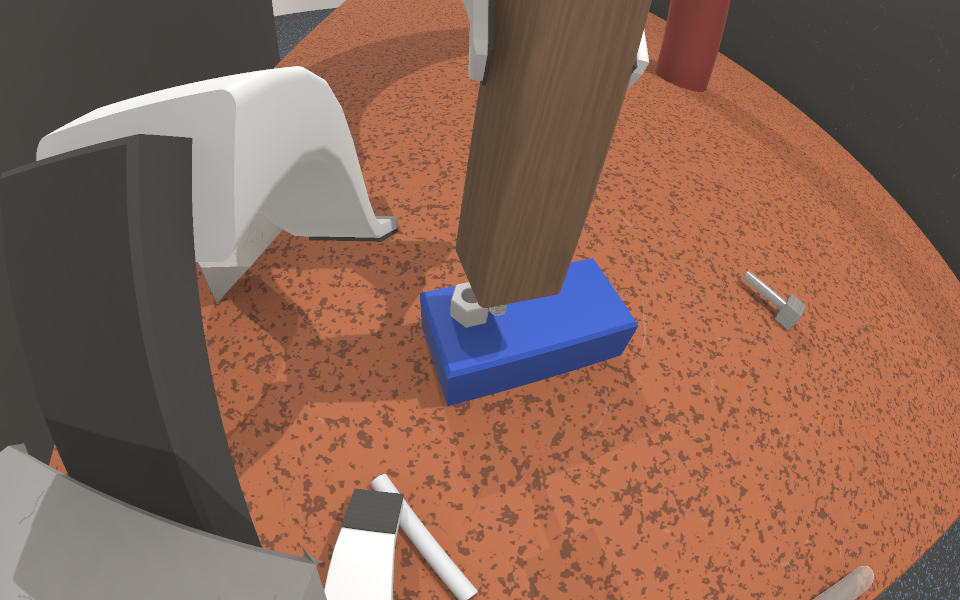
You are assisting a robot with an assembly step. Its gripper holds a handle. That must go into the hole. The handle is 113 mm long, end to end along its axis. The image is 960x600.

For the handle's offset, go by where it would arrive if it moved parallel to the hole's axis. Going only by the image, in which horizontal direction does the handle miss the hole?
Rightward
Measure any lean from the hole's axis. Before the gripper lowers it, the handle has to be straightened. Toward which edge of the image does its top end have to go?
Left
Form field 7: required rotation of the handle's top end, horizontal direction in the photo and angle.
Left, 3.2°
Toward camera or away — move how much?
5 mm away from the camera.
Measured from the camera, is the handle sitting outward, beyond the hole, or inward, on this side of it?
Inward
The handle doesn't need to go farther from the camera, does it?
Yes, it does.
